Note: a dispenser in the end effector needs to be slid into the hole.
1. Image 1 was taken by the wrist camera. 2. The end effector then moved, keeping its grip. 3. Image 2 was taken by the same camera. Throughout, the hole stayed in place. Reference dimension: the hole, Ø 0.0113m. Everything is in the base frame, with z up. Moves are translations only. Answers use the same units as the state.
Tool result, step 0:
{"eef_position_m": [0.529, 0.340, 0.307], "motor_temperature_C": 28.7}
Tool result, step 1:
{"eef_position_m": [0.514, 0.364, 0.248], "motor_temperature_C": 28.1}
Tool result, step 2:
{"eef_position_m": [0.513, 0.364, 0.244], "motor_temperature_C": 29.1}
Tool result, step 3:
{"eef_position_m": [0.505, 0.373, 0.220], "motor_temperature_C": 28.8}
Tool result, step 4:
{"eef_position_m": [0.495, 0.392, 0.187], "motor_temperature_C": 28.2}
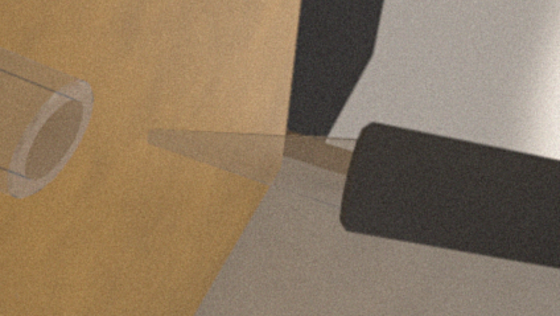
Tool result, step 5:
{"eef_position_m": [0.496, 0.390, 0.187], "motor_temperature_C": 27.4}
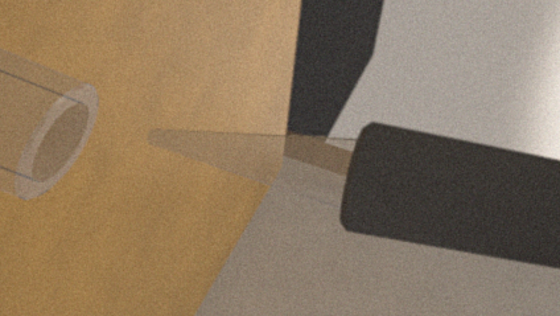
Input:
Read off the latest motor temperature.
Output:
27.4 C
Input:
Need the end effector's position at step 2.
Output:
[0.513, 0.364, 0.244]
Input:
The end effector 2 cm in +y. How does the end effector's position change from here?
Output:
[0.000, 0.020, 0.000]
